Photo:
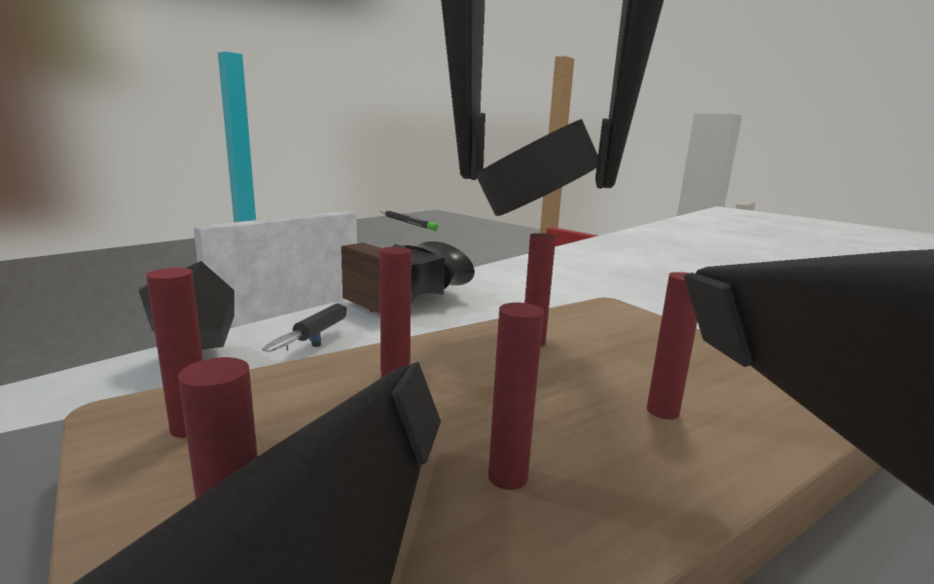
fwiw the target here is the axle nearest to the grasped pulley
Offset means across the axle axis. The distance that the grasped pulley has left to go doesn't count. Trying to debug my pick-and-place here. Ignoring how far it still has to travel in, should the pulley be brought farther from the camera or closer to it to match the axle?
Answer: Closer
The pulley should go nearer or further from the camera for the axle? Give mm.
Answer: Nearer, 11.5 mm.
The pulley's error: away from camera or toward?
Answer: Away from the camera.
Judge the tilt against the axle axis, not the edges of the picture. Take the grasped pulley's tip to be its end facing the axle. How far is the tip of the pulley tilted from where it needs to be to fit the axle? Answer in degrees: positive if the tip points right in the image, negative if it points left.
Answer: +30.1°
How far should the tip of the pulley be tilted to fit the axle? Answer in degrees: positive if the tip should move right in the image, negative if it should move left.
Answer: -30.1°
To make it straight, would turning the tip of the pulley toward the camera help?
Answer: No
